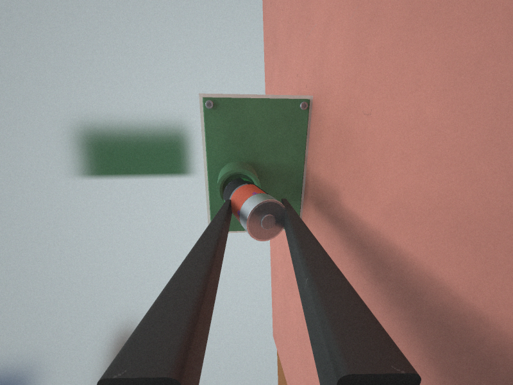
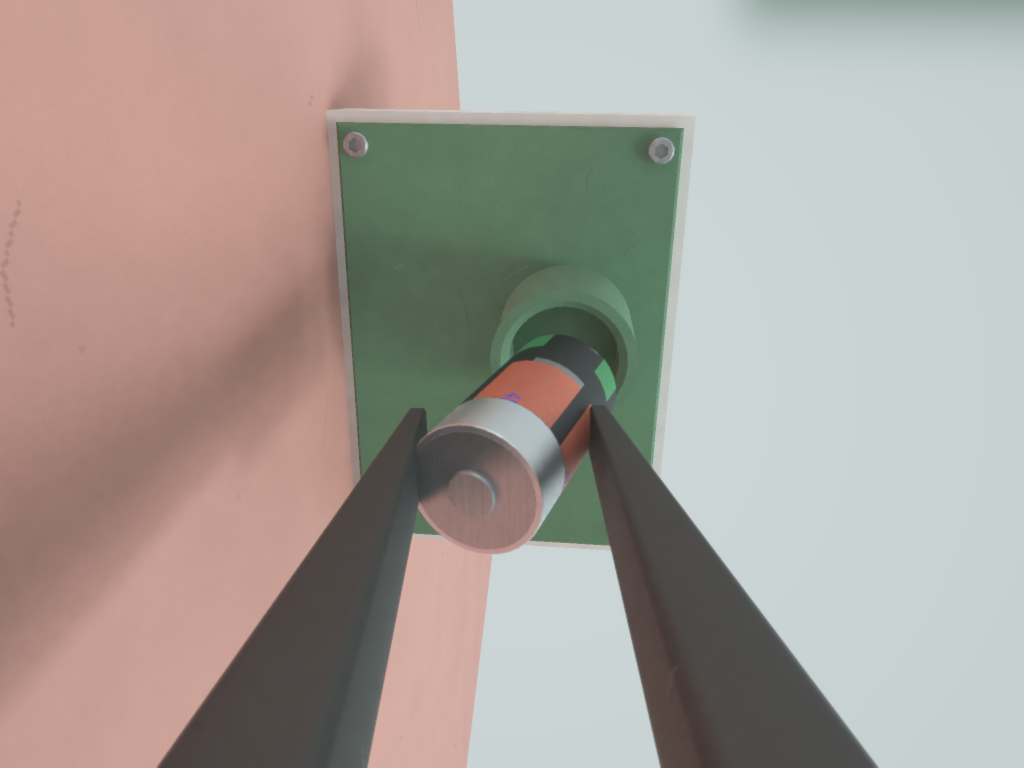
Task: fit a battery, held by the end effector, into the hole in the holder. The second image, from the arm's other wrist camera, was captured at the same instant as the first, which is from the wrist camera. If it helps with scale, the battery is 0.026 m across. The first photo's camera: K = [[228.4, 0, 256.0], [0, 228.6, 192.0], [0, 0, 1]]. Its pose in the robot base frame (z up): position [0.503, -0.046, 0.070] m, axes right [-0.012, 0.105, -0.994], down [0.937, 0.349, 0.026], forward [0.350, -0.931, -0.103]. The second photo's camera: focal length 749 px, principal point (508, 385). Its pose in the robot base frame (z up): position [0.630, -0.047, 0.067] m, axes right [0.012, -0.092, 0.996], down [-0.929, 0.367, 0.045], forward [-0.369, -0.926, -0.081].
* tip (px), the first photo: (239, 194)
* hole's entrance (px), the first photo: (239, 190)
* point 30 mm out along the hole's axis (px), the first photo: (240, 205)
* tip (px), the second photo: (561, 387)
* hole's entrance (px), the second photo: (563, 362)
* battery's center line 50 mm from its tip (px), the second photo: (473, 492)
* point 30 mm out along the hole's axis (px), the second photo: (560, 410)
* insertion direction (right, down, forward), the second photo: [0.09, -0.37, 0.93]
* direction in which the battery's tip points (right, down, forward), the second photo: [0.37, -0.37, 0.85]
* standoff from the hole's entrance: 13 mm
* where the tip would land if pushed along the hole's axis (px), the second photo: (563, 368)
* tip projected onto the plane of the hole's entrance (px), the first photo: (239, 188)

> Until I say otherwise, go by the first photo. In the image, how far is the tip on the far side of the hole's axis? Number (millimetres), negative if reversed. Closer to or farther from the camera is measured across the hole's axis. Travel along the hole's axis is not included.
-2

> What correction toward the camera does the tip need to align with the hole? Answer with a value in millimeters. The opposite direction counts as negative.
-2

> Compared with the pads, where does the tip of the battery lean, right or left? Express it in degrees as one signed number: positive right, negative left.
-22
